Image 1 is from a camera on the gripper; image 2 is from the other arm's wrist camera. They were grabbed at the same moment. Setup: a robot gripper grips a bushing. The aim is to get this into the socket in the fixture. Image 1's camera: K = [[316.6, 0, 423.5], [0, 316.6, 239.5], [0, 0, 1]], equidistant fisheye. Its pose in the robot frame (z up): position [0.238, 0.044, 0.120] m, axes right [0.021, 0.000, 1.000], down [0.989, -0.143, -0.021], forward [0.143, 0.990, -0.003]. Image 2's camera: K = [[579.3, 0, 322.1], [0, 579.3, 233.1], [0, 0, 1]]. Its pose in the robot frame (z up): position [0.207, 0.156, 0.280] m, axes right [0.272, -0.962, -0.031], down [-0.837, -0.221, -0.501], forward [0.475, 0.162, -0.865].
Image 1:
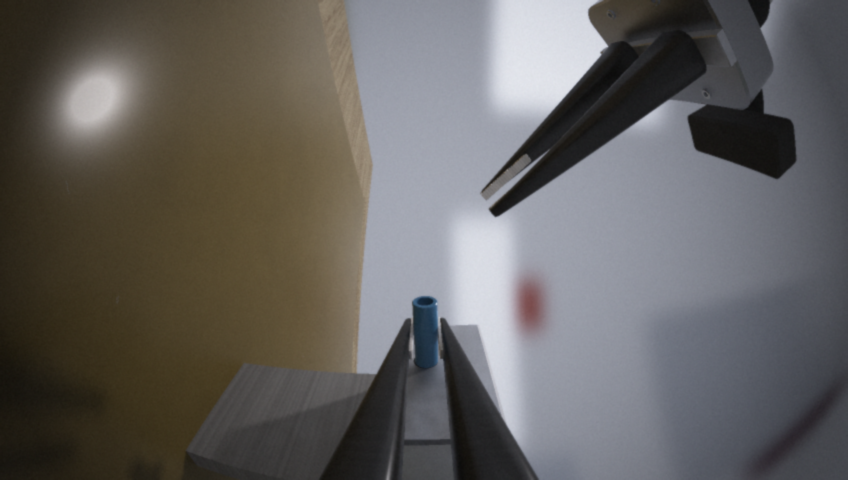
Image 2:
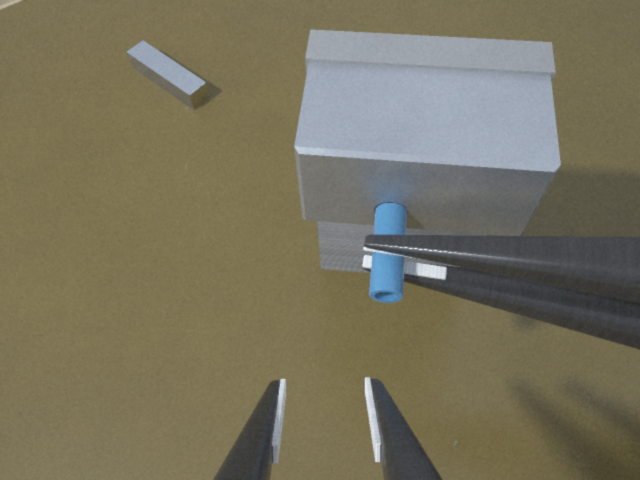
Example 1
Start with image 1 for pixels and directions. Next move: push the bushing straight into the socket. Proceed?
Yes. It's lined up and straight, so slide it straight in.
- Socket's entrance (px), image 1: [425, 360]
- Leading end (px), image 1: [426, 360]
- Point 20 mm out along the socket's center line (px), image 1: [424, 323]
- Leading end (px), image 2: [391, 211]
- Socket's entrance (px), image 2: [390, 211]
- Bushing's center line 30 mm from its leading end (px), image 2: [386, 295]
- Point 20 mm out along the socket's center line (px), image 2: [387, 265]
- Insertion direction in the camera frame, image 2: [0.11, -0.86, 0.50]
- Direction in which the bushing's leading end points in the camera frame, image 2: [0.11, -0.86, 0.49]
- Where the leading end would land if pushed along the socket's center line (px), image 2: [391, 210]
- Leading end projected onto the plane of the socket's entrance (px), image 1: [426, 360]
